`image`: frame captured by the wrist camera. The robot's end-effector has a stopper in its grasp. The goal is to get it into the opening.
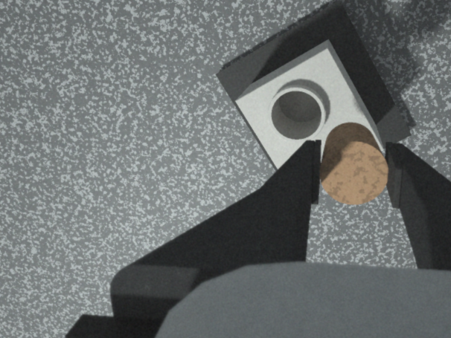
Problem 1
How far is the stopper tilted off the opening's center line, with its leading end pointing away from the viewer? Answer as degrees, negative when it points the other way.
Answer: 0.4
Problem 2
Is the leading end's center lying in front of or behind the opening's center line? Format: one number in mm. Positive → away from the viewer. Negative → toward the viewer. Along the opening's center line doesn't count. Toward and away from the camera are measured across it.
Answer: 6.1
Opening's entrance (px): [296, 115]
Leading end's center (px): [350, 146]
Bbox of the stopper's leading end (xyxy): [325, 122, 375, 169]
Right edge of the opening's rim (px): [321, 117]
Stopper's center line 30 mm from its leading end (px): [353, 172]
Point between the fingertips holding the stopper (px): [352, 158]
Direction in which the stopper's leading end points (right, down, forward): [0.11, -0.30, 0.95]
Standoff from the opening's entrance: 21.4 mm
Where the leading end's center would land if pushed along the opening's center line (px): [348, 131]
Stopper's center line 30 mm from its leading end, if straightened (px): [353, 172]
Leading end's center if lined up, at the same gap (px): [292, 128]
